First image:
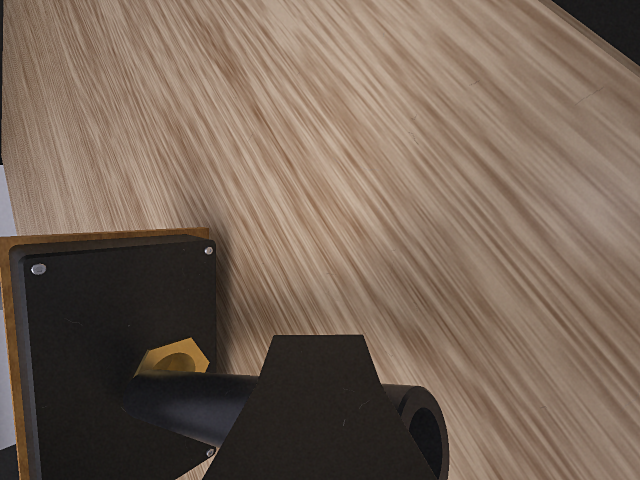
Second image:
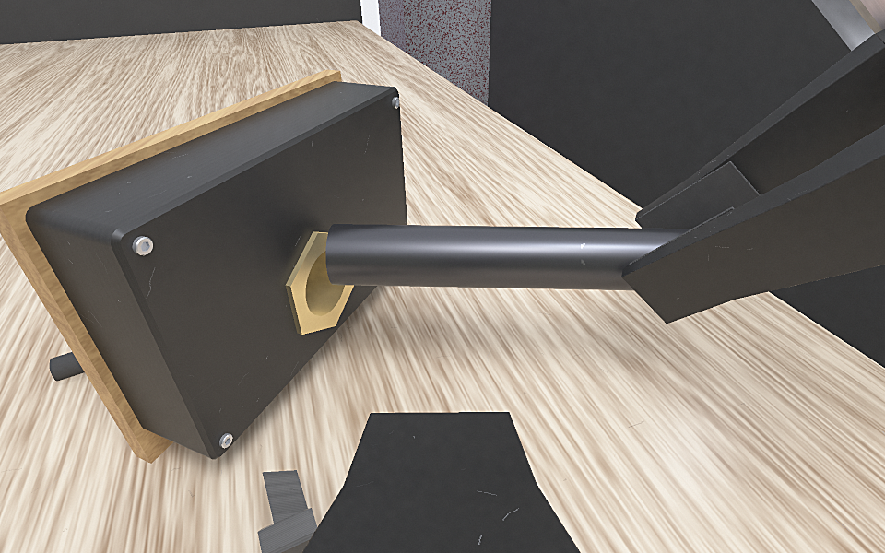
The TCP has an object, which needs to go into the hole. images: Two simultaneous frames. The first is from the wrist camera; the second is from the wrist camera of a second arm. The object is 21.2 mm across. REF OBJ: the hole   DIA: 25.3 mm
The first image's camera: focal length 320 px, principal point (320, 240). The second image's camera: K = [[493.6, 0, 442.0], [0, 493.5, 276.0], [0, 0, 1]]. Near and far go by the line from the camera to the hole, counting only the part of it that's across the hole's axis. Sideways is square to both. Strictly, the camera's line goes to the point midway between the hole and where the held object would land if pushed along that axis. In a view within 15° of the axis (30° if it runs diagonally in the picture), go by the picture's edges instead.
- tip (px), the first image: (148, 393)
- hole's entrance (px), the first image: (172, 377)
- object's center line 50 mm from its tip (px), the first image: (198, 403)
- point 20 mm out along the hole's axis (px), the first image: (191, 394)
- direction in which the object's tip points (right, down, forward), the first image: [-0.72, 0.24, 0.65]
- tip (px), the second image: (334, 254)
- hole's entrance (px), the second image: (327, 282)
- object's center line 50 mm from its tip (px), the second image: (478, 256)
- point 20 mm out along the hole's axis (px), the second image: (374, 295)
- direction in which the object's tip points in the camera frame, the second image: [-1.00, -0.02, 0.05]
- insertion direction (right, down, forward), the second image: [-0.92, -0.22, 0.34]
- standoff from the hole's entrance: 5.5 mm
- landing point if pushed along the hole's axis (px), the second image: (321, 251)
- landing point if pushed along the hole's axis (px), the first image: (143, 388)
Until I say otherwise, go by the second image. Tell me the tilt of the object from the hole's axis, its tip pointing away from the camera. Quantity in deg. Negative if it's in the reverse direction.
-16
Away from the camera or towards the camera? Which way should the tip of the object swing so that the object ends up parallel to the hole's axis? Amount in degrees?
away, 16°
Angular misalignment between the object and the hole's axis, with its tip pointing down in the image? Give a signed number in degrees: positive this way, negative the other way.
13
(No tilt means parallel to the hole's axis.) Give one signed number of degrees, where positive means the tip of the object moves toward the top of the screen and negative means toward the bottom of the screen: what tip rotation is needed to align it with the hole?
13
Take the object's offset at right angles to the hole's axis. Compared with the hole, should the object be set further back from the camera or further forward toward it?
Further back
